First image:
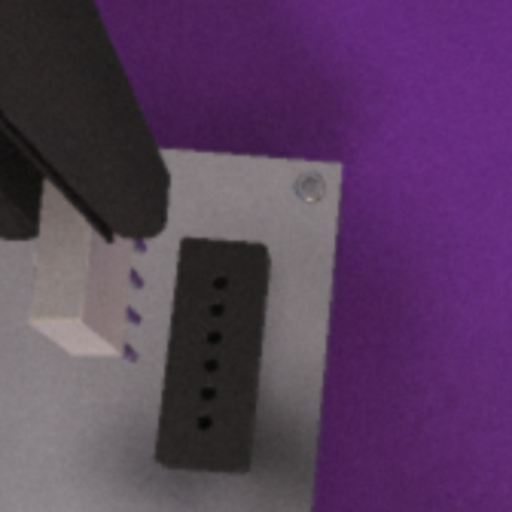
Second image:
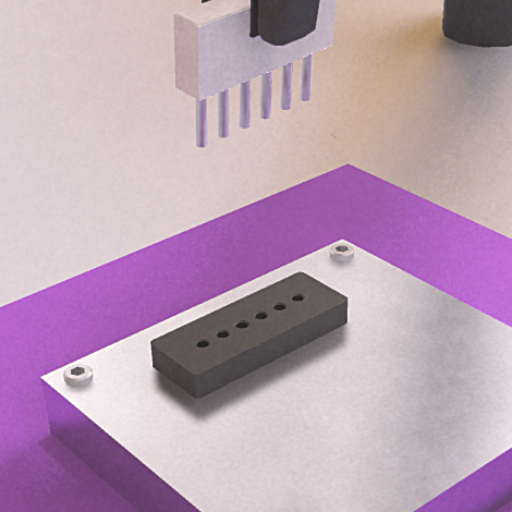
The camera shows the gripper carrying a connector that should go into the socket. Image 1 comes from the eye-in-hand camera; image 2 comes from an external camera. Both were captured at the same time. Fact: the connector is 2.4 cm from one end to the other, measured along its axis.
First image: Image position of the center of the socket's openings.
x=212, y=350

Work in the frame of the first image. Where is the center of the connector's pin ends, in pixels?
x=138, y=265

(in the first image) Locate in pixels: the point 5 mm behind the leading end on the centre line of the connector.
x=125, y=251

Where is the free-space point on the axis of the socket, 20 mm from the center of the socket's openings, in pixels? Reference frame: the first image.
x=192, y=318

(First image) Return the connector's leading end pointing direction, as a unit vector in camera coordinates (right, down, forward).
[0.07, 0.22, 0.97]

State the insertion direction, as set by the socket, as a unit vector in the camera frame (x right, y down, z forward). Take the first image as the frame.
[-0.04, 0.18, 0.98]

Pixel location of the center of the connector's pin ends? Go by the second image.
x=255, y=121

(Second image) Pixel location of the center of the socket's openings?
x=251, y=319

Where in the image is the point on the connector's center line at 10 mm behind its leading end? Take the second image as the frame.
x=256, y=69

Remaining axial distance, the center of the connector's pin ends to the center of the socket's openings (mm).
44.2 mm

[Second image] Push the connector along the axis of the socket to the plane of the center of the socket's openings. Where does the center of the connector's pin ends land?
x=261, y=326

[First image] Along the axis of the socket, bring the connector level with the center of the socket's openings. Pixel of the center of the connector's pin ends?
x=194, y=349

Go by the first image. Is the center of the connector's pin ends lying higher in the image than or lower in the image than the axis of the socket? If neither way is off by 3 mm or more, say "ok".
ok

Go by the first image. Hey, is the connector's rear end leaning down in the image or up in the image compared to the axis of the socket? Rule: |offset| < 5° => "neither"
neither

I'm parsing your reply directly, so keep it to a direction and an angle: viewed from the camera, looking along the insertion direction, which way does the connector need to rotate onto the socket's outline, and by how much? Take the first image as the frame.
clockwise 3°

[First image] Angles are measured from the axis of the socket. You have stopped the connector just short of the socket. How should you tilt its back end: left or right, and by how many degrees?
Right, 7°

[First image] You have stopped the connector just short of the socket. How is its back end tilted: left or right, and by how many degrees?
Left, 7°

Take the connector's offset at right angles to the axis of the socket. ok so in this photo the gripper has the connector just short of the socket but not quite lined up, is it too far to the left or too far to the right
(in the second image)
too far to the right

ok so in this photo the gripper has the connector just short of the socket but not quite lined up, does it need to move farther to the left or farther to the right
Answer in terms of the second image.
farther to the left
